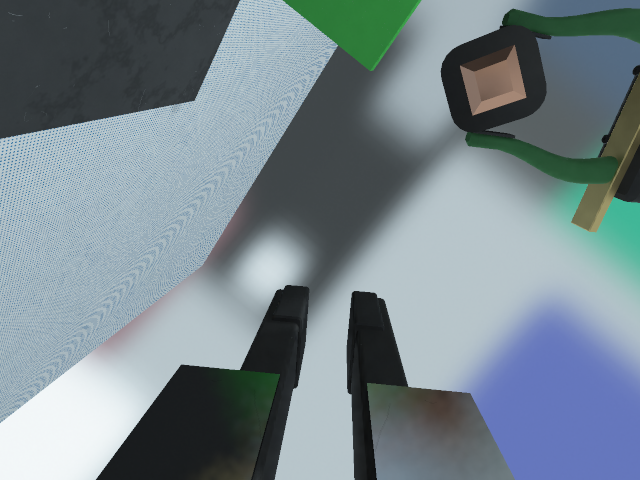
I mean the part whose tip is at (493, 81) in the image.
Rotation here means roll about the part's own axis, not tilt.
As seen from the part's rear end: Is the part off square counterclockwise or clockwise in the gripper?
clockwise

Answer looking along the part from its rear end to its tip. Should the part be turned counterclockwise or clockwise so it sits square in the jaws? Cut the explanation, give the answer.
counterclockwise

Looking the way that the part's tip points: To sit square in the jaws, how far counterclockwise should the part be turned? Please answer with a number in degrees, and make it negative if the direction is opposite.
+31.1

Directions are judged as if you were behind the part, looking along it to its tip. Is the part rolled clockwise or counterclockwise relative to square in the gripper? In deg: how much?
clockwise, 31.1°
